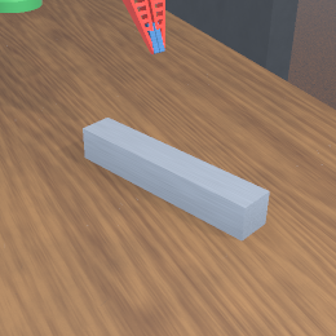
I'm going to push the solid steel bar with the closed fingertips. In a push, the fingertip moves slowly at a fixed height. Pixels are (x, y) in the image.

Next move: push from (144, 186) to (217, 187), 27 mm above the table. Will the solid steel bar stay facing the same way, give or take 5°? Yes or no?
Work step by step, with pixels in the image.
In the image, it goes mostly right.
The center of mass is at (167, 172). Projected to the push's height, it's at (168, 161).
The push's line passes below the center of mass.
Pushing right, below the center of mass, turns it counterclockwise.
Answer: No
